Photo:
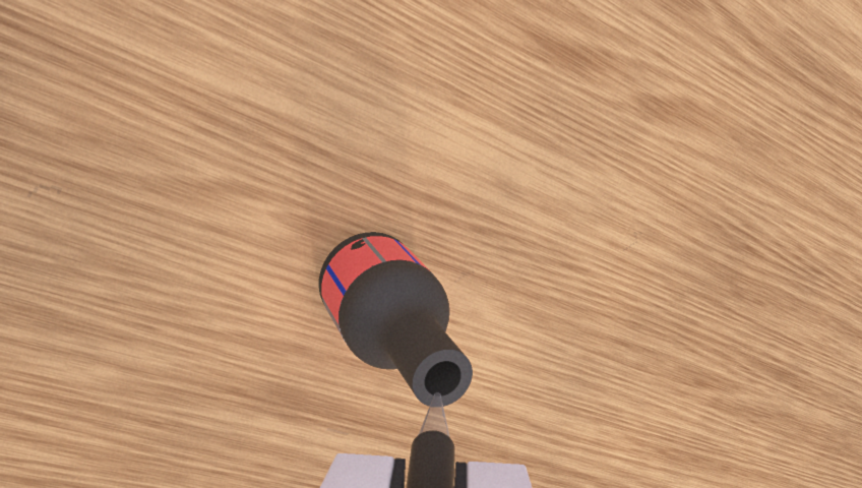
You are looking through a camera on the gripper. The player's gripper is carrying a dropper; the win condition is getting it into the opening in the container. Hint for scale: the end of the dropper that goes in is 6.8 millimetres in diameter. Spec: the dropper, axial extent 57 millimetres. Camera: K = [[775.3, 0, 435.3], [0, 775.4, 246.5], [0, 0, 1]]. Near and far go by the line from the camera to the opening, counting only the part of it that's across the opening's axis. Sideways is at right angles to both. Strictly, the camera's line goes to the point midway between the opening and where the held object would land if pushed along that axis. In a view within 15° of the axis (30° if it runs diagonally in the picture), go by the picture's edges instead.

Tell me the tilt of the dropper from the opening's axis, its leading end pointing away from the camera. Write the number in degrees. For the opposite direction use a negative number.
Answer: 13

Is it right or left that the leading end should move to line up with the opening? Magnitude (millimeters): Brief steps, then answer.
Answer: Leading end at (437, 395), opening at (442, 378)
Gap along the axis ≈ 4.6 mm
Pushed straight in, it lands at (429, 384)
Its miss has a component of 14.1 px left
Scale that way ≈ 4.77 px/mm
Offset = 14.1 / 4.77 = 3.0 mm
=> Right, 3.0 mm

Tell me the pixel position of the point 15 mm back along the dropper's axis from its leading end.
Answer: (434, 436)

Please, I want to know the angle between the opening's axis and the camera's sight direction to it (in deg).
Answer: 36°

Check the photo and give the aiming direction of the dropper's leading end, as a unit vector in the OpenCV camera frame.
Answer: [0.04, -0.33, 0.94]

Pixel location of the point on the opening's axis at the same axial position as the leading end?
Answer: (450, 389)

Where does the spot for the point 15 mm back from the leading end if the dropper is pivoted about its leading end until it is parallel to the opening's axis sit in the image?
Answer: (465, 434)
